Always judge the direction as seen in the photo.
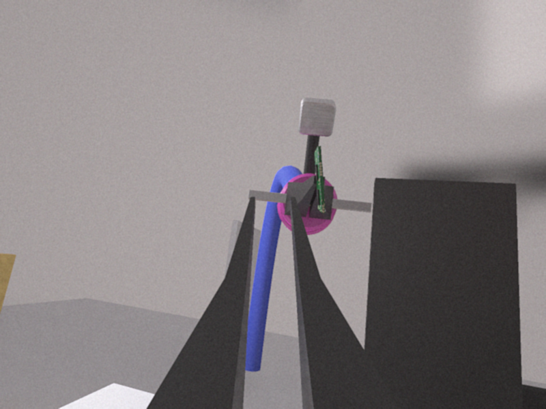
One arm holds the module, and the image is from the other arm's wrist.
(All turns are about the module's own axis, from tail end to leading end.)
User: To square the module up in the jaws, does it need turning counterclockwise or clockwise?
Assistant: clockwise

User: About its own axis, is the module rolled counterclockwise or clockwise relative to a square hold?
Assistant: counterclockwise
